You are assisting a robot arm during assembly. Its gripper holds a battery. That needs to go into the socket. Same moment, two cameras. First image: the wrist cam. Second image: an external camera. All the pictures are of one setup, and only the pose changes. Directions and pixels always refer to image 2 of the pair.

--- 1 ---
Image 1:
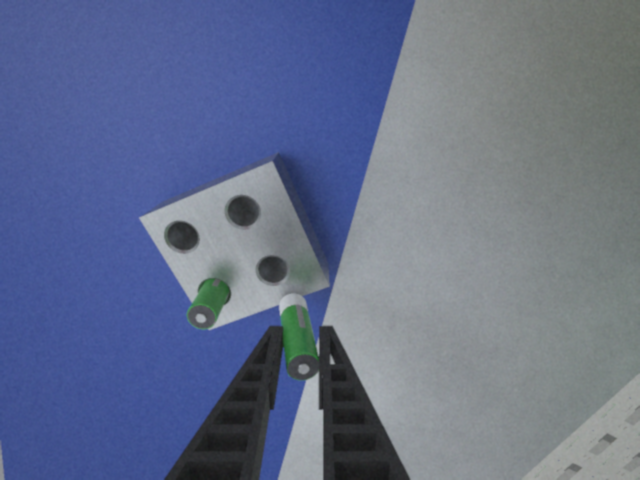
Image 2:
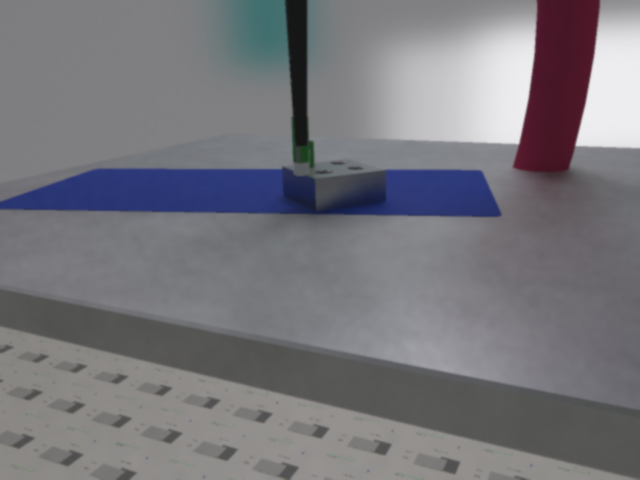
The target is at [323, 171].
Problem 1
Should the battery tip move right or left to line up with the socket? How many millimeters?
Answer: Right, 19.0 mm
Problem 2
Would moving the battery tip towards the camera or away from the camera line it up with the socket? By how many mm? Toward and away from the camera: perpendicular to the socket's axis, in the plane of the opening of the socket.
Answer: Away, 10.9 mm
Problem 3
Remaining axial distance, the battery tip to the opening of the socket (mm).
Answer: 1.2 mm

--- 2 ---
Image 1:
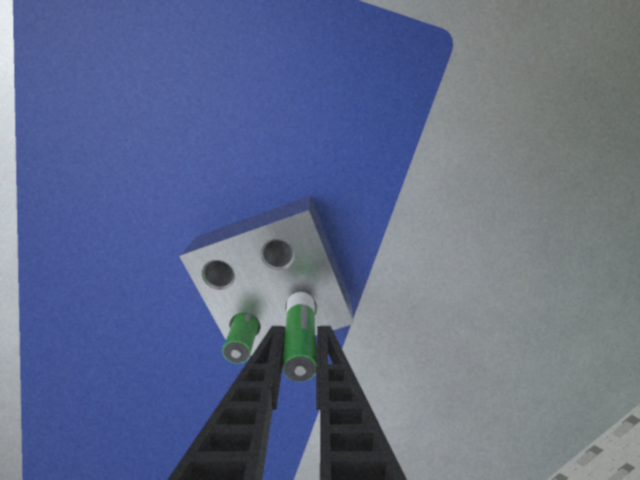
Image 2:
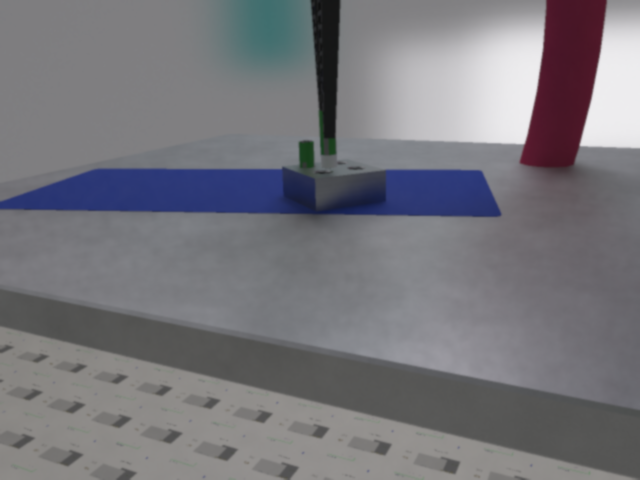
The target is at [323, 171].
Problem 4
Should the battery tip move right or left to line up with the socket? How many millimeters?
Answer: Left, 5.5 mm
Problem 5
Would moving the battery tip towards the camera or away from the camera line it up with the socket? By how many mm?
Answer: Towards, 0.7 mm
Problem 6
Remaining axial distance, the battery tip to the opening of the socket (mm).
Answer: 4.4 mm

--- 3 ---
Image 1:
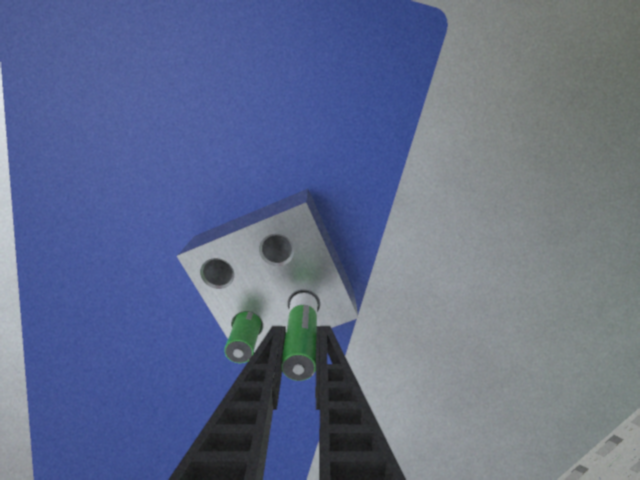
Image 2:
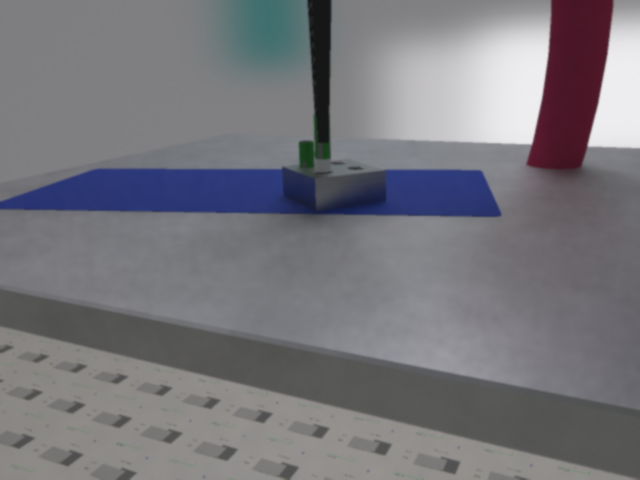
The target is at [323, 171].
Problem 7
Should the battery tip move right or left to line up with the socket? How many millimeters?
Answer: 0.0 mm
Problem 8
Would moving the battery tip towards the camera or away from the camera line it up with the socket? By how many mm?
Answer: 0.0 mm
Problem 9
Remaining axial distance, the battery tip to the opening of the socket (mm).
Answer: 0.5 mm

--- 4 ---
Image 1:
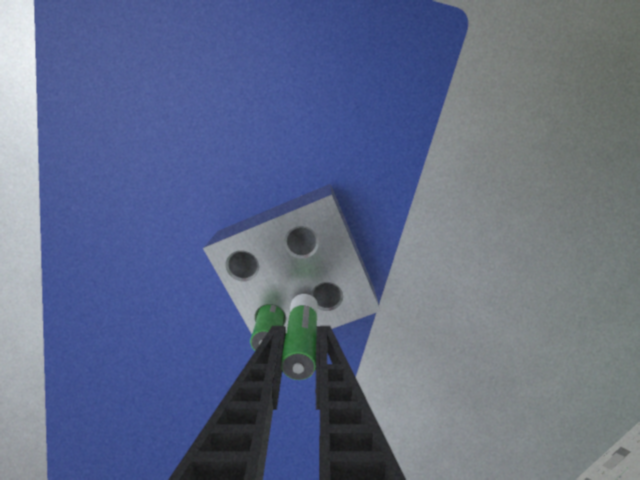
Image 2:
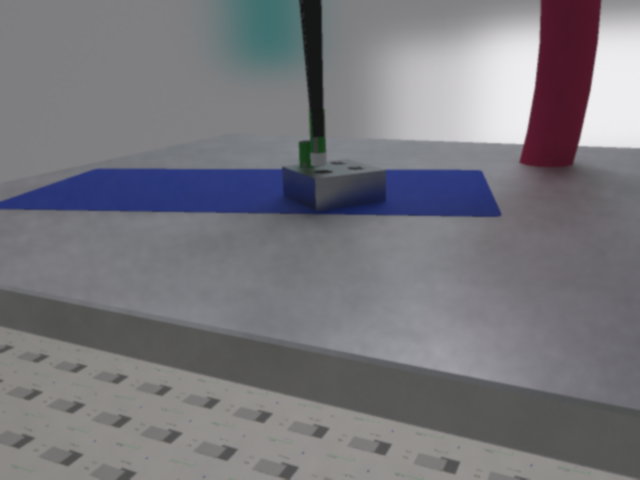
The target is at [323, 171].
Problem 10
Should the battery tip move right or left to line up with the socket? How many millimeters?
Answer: Right, 3.7 mm
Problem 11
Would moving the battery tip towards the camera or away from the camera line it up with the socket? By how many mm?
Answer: Towards, 11.9 mm
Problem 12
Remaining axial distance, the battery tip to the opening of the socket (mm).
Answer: 4.1 mm
